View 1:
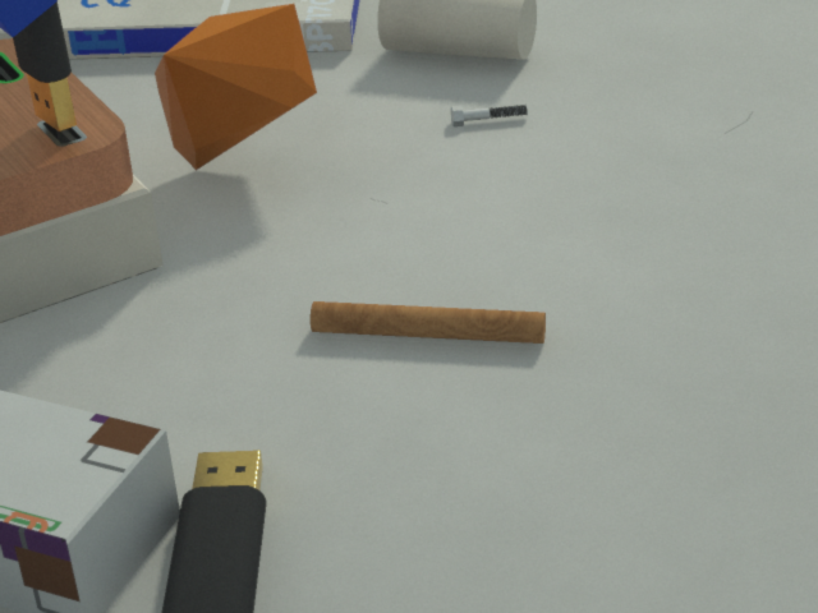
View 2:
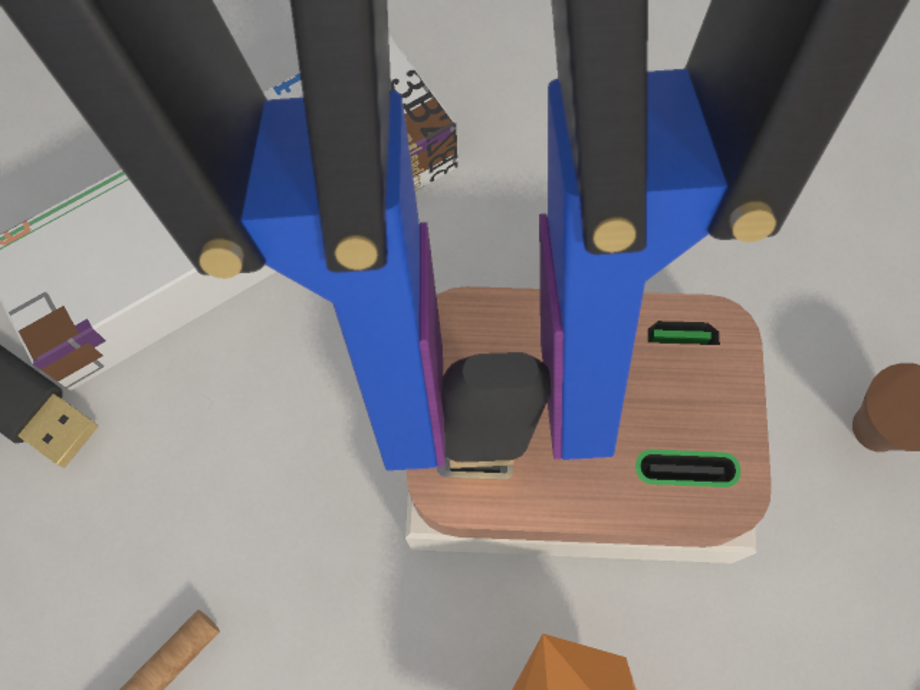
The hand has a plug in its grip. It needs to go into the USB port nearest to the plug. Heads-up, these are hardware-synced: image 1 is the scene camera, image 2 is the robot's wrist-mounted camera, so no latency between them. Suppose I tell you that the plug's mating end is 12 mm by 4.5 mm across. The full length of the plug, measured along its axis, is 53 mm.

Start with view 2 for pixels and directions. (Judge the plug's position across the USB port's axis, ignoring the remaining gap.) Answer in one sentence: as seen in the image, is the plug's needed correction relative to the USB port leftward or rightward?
Its needed correction is leftward.

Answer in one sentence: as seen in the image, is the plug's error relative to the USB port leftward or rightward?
Its error is rightward.

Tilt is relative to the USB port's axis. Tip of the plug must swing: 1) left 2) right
2

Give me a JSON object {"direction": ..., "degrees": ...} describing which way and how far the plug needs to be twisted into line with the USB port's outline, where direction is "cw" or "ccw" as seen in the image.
{"direction": "cw", "degrees": 5}

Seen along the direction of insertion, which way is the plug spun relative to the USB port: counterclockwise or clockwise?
It's spun counterclockwise.

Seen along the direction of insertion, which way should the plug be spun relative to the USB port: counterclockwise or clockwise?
It should be spun clockwise.
